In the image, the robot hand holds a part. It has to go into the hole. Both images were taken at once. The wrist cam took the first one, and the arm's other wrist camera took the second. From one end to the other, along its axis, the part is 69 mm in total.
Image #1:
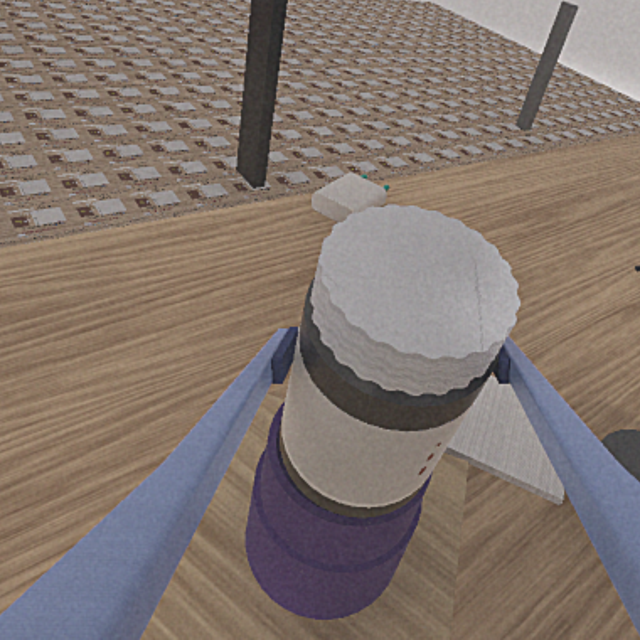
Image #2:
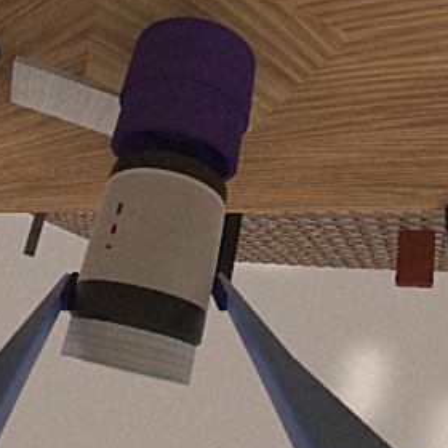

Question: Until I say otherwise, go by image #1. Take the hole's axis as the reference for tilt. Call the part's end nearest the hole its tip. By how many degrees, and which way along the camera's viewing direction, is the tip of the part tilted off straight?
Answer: 8° away from the camera
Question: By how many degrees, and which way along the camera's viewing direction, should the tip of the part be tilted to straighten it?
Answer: 8° toward the camera
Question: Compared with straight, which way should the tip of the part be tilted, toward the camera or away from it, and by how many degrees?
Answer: Toward the camera, 8°
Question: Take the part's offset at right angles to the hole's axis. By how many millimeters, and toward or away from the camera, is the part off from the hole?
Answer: 7.3 mm toward the camera.
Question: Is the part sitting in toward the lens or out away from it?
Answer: in
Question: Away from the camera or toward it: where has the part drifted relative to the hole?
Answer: Toward it
